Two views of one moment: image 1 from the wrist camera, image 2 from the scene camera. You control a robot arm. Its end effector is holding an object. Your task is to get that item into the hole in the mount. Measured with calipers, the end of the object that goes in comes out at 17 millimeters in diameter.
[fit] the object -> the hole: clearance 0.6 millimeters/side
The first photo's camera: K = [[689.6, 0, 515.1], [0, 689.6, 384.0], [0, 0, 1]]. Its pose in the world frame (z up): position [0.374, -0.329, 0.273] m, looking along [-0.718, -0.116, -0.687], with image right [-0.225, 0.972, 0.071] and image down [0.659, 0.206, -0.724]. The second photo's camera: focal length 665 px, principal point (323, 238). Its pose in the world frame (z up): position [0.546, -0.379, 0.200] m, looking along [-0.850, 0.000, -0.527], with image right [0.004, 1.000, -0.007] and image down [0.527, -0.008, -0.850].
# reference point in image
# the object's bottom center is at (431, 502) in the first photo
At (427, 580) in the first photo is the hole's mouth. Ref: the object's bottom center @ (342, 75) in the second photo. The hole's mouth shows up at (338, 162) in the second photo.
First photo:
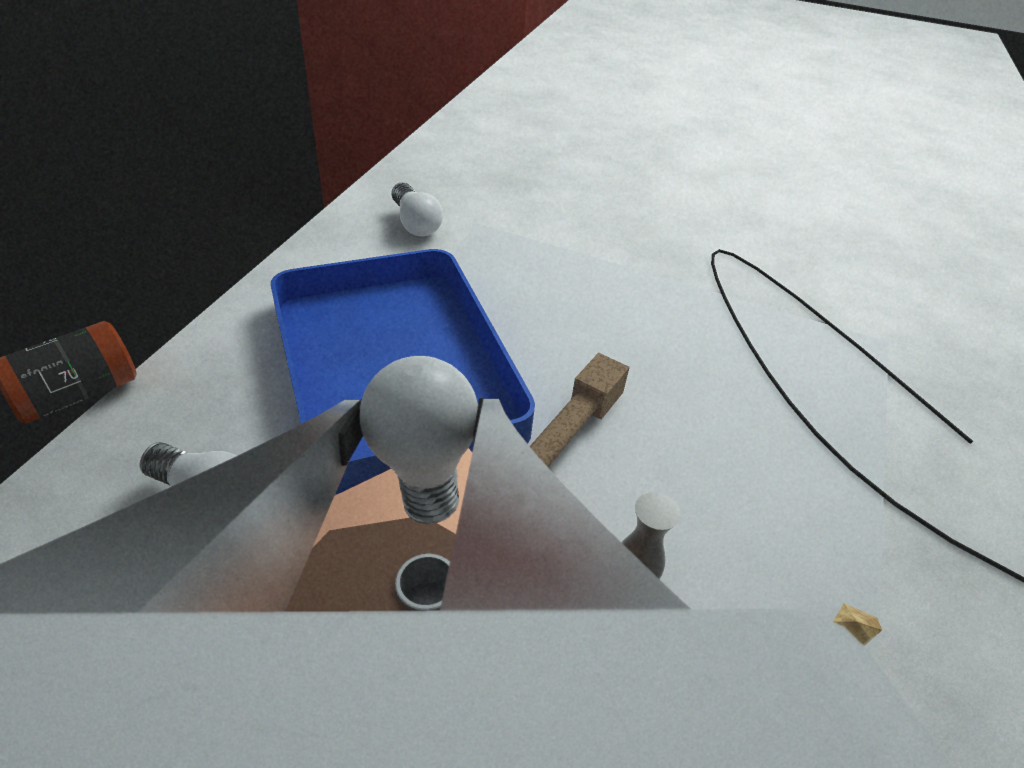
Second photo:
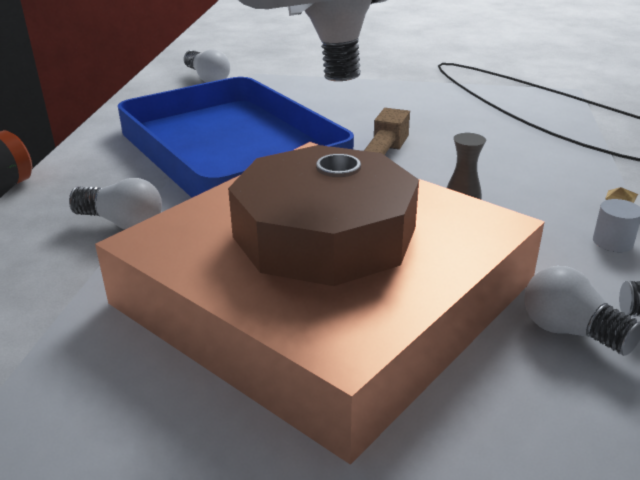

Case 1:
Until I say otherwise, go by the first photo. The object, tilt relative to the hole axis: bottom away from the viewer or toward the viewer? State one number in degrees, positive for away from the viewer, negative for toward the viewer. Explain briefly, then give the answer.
Bottom at (431, 502)
50 mm back along its center line: (414, 374)
If it were straight, that would be at (429, 380)
The difference has a component of 6.3 px away from the viewer
At about 2.75 px/mm, that's 6.3 / 2.75 = 2.3 mm
Its top leans asin(2.3 / 50) = 3° that way, so its bottom points toward the viewer
So: -3
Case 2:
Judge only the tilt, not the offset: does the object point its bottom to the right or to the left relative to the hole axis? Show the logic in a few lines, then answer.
Bottom at (431, 502)
50 mm back along its center line: (414, 374)
If it were straight, that would be at (429, 380)
The difference has a component of 14.3 px to the left
At about 4.06 px/mm, that's 14.3 / 4.06 = 3.5 mm
Its top leans asin(3.5 / 50) = 4° that way, so its bottom points to the right
So: right
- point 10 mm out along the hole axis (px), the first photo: (426, 564)
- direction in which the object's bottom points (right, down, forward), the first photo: [0.00, 0.75, 0.66]
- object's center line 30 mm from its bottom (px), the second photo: (337, 6)
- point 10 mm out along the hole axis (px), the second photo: (338, 143)
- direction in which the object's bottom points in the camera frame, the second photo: [0.09, 0.86, 0.51]
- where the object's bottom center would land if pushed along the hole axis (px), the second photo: (341, 161)
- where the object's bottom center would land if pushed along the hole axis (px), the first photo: (433, 577)
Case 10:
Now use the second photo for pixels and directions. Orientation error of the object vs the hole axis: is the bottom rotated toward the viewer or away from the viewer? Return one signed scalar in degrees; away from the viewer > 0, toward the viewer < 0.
-1
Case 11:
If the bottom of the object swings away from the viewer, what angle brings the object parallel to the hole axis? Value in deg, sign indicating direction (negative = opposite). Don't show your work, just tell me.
1
